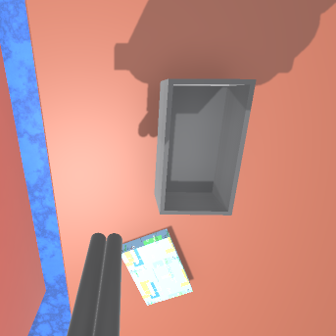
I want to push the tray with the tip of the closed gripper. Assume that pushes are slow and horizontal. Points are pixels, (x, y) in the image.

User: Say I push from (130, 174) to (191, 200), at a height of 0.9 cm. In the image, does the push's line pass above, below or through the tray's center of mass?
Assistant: Below it

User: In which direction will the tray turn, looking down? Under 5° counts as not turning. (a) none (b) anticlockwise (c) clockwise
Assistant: b
